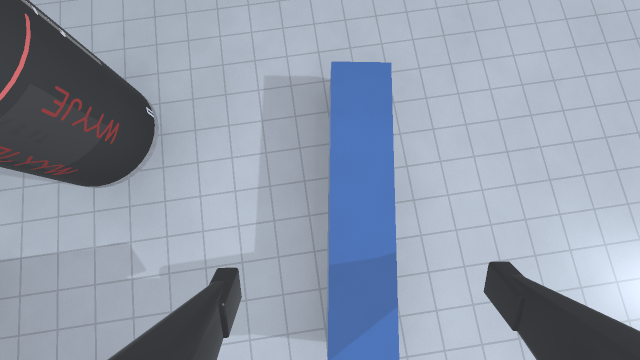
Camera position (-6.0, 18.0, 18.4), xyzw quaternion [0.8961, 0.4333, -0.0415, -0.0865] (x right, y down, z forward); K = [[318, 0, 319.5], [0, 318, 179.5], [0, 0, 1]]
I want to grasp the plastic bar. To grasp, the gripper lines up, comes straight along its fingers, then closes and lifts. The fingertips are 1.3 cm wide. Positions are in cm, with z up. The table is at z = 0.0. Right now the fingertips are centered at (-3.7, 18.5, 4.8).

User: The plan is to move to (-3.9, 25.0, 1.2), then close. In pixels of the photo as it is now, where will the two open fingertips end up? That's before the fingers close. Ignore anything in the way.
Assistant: (351, 194) and (535, 190)

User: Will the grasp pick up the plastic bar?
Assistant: No
